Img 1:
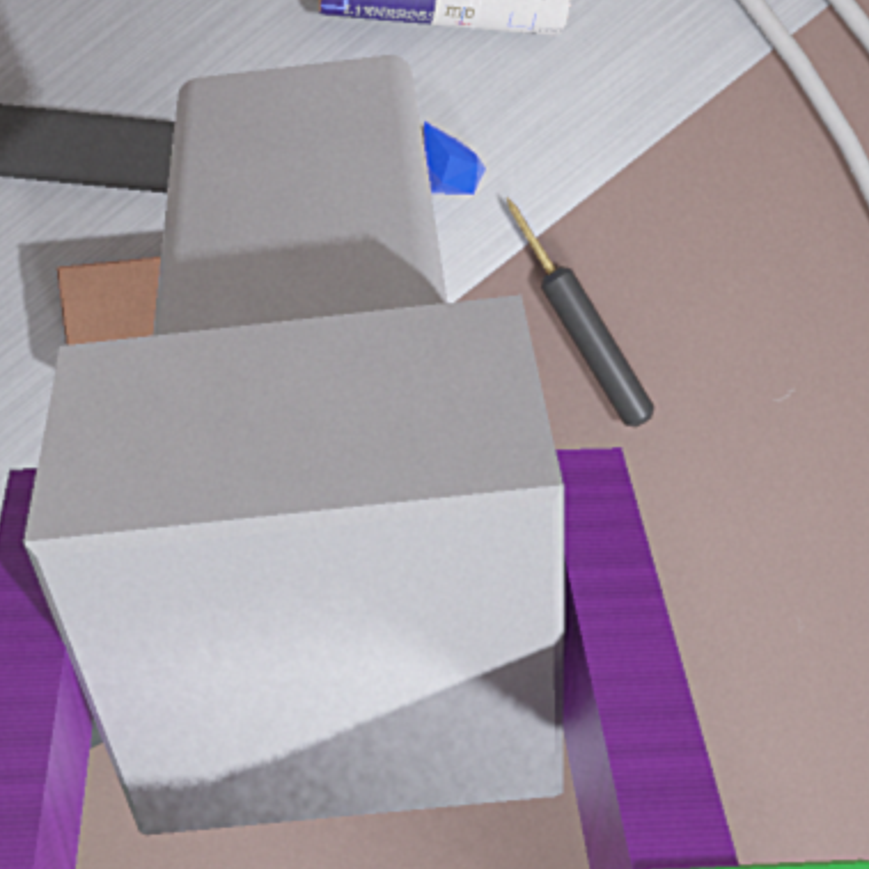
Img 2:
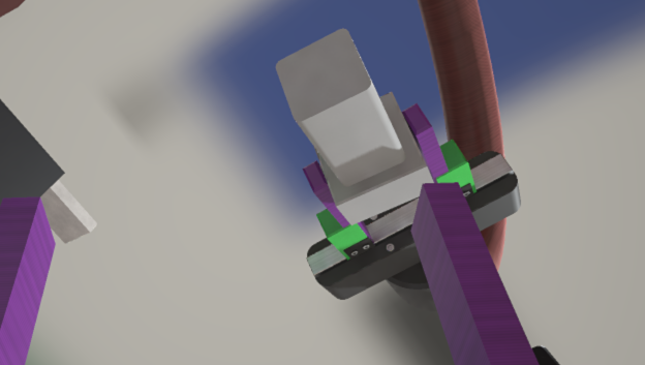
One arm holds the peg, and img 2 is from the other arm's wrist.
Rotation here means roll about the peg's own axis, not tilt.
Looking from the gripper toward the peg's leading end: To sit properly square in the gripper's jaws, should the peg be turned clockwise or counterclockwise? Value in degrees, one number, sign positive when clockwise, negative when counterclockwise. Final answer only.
+6
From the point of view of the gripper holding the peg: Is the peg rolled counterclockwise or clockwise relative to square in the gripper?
counterclockwise
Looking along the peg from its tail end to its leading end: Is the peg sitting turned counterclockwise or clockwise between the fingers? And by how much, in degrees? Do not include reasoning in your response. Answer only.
6 deg counterclockwise
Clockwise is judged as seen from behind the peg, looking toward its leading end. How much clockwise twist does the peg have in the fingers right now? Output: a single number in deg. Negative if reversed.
-6
